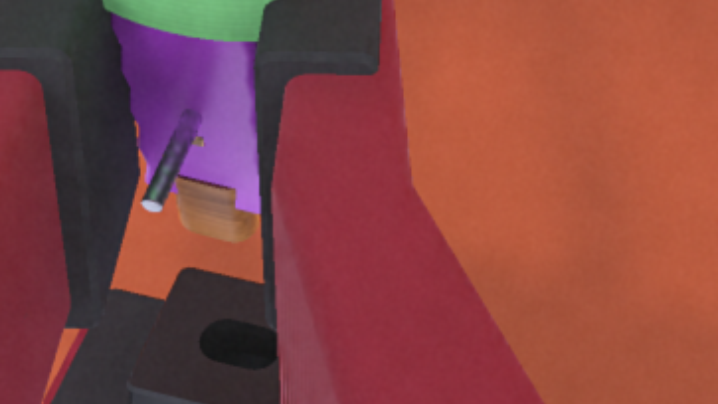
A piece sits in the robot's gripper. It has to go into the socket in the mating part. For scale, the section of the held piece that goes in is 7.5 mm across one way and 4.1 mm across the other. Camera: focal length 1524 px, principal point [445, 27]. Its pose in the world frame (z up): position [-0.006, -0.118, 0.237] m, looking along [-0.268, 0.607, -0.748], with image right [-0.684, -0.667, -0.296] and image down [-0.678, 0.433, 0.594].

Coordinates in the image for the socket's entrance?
[240, 344]
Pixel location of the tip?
[219, 219]
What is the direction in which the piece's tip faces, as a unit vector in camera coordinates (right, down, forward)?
[-0.03, 0.63, 0.78]
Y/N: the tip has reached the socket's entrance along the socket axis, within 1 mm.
no
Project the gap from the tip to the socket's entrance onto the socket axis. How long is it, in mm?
20.9 mm
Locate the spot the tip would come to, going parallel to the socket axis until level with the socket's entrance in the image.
[240, 346]
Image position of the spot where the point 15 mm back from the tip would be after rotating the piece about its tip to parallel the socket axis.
[201, 110]
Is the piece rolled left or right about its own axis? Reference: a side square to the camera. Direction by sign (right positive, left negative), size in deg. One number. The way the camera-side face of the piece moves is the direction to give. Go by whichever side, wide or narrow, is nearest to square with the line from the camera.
-28
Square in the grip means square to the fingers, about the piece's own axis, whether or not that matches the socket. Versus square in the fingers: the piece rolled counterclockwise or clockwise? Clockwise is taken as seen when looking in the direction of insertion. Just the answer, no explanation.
clockwise
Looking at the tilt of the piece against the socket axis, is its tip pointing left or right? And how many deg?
0°
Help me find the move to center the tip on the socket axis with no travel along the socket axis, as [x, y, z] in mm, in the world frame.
[0.1, 0.1, -0.2]
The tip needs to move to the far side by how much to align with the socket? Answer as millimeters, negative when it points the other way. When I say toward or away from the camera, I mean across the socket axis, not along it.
+0.3
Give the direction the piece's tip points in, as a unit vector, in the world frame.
[-0.61, 0.76, -0.20]
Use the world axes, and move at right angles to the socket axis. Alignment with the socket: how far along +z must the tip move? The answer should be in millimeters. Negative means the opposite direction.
-0.2
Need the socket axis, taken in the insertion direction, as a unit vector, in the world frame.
[-0.66, 0.74, -0.12]
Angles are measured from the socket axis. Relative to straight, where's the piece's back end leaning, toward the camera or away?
It's leaning toward the camera.
